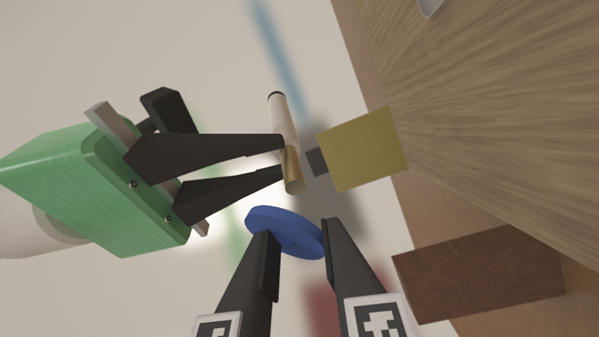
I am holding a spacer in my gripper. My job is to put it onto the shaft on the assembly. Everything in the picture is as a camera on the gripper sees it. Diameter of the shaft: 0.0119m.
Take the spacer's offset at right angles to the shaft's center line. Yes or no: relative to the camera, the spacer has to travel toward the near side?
Yes

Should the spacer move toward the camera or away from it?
toward

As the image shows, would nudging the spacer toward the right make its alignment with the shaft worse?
No

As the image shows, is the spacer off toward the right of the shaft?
No

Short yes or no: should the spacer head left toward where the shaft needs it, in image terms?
No

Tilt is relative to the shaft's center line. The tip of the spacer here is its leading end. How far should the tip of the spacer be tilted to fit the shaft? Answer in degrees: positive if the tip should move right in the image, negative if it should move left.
-30°

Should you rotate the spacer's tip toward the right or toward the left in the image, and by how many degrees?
Toward the left, 30°

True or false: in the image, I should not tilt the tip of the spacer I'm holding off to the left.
False

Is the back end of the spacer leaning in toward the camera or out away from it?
away

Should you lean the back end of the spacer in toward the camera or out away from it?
toward

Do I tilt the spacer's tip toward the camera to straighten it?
No.
